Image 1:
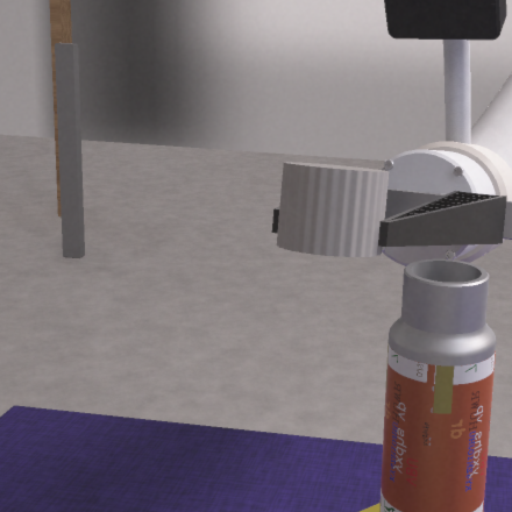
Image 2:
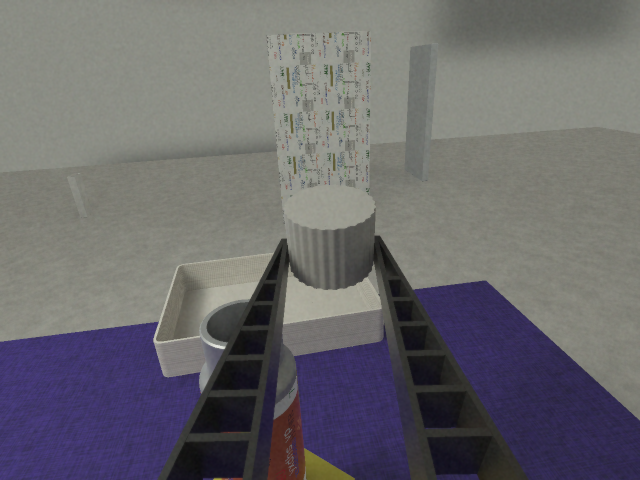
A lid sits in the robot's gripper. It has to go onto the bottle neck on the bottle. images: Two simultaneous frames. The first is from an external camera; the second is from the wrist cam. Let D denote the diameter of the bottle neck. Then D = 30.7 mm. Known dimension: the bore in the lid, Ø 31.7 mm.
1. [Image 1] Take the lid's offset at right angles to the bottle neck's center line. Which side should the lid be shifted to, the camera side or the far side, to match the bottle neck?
The far side, 14.7 mm.

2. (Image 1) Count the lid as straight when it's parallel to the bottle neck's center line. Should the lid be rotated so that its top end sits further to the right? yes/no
no

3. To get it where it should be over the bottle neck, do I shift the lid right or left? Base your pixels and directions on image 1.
right

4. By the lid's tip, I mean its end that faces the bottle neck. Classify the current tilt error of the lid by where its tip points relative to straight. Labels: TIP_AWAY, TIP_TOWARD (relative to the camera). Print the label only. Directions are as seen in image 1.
TIP_TOWARD

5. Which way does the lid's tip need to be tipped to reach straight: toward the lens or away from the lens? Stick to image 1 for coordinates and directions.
Away from the lens, by 9.4°.
